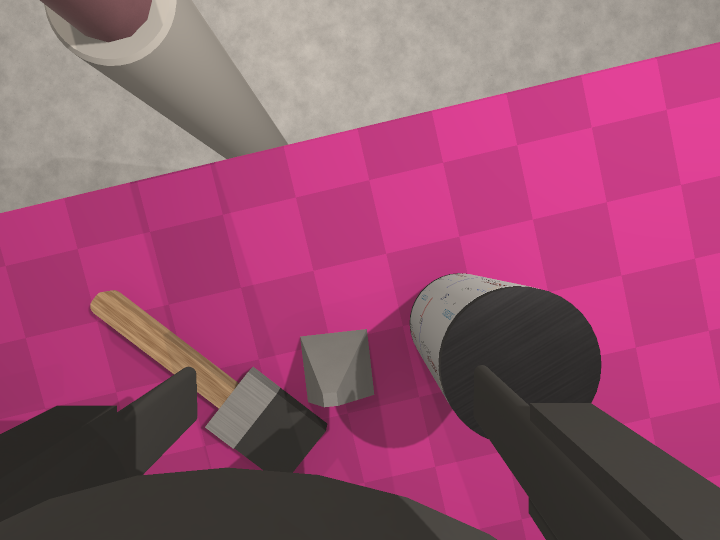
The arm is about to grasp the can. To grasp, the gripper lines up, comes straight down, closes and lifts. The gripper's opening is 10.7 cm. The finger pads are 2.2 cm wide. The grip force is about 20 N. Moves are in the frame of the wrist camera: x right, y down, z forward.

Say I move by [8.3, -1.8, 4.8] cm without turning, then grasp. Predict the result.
It's held firmly, and lifts cleanly.
